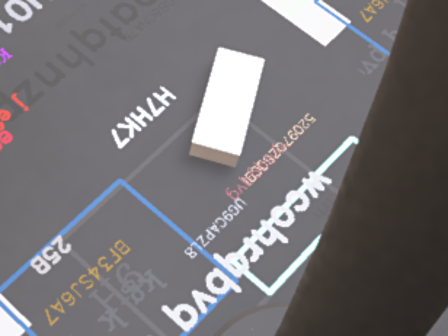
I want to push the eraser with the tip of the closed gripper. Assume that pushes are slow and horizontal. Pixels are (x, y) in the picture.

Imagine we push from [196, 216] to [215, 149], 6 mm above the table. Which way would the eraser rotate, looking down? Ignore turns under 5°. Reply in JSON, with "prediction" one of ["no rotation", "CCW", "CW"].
{"prediction": "no rotation"}
